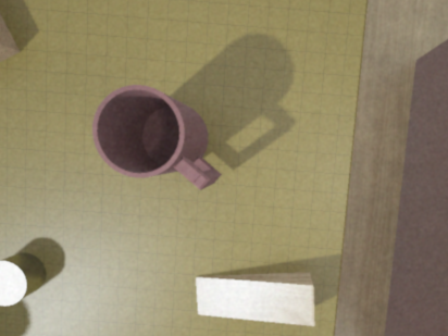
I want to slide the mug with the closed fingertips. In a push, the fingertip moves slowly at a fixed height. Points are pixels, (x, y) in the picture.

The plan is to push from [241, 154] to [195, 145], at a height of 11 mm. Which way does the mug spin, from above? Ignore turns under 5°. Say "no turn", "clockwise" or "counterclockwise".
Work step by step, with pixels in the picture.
In the picture, it goes mostly left.
The center of mass is at [166, 140]. Projected to the push's height, it's at [176, 141].
The push's line passes through the center of mass.
Pushing left, through the center of mass, slides it with almost no turn.
Answer: no turn
